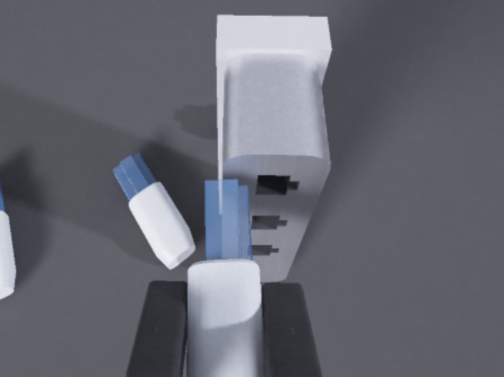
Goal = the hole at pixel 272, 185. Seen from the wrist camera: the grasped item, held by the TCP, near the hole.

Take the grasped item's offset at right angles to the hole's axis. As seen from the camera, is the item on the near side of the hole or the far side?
near

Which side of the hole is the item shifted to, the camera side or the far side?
The camera side, 2.4 mm.

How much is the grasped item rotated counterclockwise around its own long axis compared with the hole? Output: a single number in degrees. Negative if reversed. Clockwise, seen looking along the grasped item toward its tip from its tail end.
0.0
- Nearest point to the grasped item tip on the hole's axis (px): [272, 194]

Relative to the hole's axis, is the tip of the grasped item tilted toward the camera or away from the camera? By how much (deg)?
Away, 2.4°

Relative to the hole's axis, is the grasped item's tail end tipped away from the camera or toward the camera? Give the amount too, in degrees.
Toward, 2.4°

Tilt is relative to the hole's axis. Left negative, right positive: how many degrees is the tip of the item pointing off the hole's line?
-2.9°
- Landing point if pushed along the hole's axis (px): [221, 181]
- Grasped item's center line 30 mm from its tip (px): [226, 368]
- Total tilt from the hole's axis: 3.8°
